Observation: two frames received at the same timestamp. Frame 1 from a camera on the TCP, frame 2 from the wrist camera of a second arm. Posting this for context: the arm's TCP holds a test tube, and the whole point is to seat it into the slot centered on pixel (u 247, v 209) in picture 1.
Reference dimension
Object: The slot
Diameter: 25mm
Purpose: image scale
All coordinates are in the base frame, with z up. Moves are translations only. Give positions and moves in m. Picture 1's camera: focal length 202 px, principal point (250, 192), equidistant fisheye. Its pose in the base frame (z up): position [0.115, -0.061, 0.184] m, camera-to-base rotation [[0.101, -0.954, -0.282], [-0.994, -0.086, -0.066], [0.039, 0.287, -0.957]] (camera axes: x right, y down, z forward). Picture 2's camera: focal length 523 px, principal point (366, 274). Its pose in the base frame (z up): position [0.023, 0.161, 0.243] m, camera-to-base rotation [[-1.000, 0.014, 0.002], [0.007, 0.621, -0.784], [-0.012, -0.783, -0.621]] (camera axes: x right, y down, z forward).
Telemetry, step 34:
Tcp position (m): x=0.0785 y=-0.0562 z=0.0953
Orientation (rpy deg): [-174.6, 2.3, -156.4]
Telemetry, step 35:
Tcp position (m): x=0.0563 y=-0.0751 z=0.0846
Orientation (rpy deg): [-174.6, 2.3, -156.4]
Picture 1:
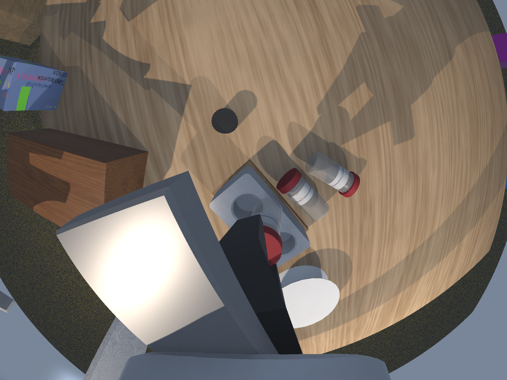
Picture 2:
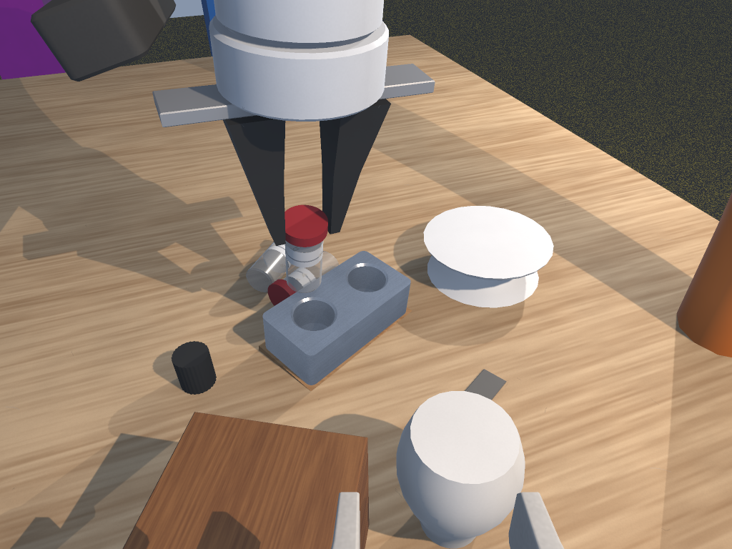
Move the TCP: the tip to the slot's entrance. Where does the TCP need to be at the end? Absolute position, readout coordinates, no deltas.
x=0.0501 y=-0.0602 z=0.0709
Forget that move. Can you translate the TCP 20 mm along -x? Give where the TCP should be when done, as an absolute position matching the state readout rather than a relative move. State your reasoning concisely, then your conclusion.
Now at x=0.0563 y=-0.0751 z=0.0846
Move by x=-0.0200 y=0.0000 z=0.0000
x: 0.0563 - 0.0200 = 0.0363
y: -0.0751 + 0.0000 = -0.0751
z: 0.0846 + 0.0000 = 0.0846
=> x=0.0363 y=-0.0751 z=0.0846
